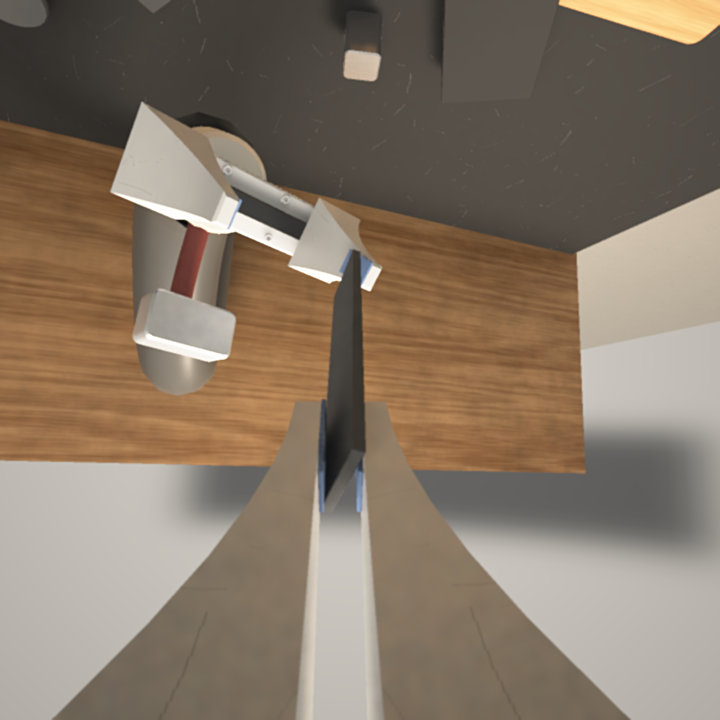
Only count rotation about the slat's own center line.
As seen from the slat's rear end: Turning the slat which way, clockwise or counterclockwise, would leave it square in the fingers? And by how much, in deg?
20° counterclockwise
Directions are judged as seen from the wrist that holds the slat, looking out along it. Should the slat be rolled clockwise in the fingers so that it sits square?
no
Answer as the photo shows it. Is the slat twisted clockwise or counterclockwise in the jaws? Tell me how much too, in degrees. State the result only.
20° clockwise
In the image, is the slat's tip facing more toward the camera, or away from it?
away
